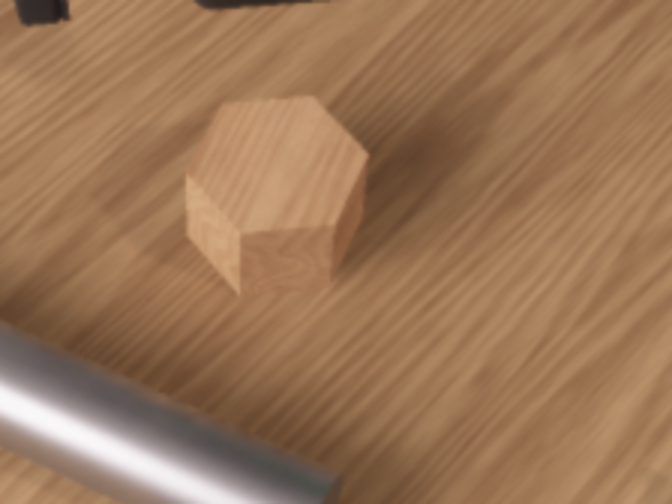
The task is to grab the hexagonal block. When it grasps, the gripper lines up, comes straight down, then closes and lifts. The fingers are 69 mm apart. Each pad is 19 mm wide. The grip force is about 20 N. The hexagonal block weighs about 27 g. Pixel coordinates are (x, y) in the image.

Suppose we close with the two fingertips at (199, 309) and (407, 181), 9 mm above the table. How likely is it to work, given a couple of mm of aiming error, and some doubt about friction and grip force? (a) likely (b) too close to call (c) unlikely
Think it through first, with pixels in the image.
Way in: clear.
The fingers overlap it by 21 mm from their tips.
Width at the pads: 41 mm
Once gripped, the pads press on it head-on.
Weight: about 27 g
Center of mass: (276, 196), 14 mm horizontally from the middle of where it's gripped
The pads can hold that.
Answer: a
